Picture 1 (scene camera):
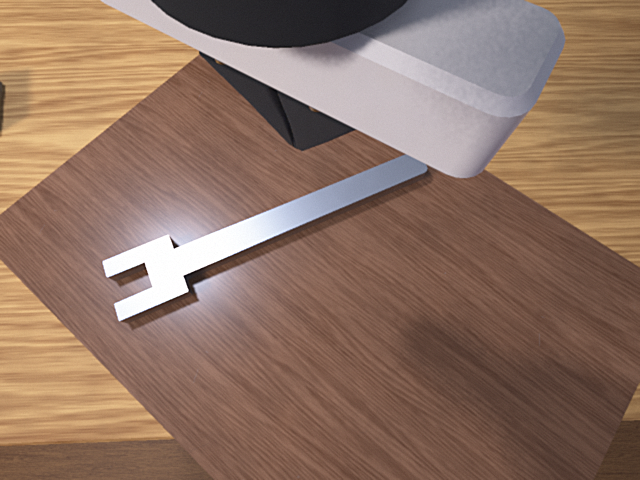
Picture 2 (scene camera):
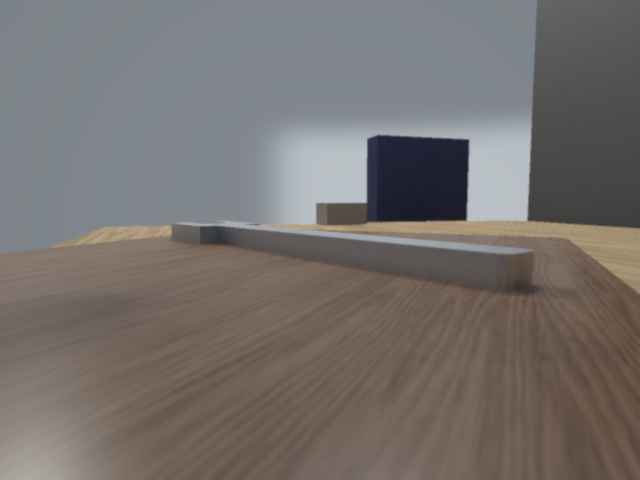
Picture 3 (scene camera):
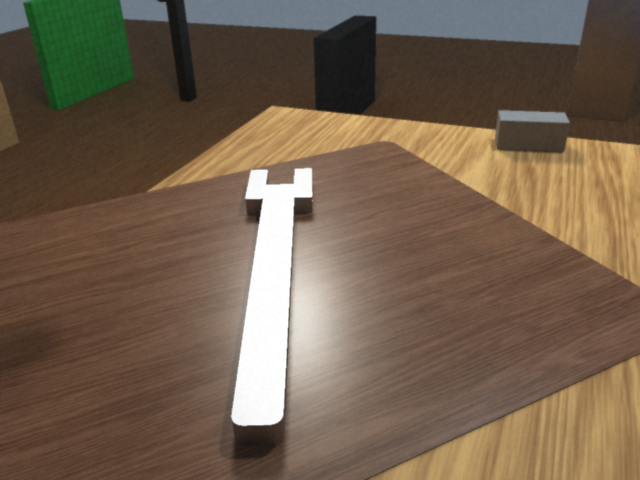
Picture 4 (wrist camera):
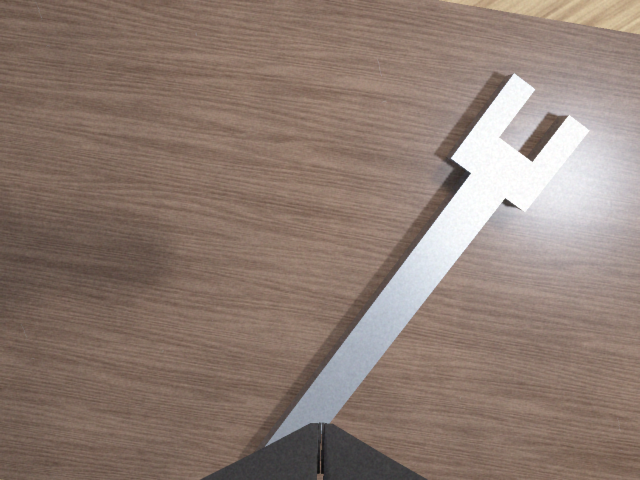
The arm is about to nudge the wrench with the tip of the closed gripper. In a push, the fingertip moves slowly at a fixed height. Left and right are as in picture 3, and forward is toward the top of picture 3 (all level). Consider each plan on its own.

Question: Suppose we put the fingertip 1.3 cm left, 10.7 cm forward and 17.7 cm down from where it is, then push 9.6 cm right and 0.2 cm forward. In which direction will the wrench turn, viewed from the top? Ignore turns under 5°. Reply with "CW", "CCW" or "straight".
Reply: CW

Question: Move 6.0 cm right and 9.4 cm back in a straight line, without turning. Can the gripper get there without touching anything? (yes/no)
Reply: yes

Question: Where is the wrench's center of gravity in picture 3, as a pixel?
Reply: (274, 255)

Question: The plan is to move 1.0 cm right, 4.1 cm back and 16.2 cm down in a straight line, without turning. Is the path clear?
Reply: Yes

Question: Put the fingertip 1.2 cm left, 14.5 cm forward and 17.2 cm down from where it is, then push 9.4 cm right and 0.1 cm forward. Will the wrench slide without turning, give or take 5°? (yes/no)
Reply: no

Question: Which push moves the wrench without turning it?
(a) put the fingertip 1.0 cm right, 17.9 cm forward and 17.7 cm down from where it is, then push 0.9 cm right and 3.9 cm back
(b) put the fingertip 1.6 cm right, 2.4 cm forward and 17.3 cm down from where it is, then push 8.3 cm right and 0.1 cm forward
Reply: (a)

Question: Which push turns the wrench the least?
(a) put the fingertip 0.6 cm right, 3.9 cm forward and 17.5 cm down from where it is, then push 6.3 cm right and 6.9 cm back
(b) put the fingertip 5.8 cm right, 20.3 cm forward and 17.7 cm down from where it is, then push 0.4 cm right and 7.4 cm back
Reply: (b)

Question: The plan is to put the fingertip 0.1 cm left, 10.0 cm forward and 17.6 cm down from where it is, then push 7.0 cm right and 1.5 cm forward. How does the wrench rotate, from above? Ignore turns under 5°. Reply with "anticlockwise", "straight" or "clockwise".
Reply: clockwise

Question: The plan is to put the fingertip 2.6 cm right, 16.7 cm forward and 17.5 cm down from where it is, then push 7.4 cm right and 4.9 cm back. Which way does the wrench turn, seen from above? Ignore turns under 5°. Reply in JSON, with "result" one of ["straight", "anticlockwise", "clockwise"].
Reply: {"result": "clockwise"}

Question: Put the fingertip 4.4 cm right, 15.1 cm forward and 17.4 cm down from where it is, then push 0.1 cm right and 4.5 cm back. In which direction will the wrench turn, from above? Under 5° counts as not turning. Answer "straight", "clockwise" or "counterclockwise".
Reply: straight

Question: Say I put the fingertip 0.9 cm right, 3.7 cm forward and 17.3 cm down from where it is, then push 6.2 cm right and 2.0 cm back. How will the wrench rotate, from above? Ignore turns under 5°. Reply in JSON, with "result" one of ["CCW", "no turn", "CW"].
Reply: {"result": "CW"}
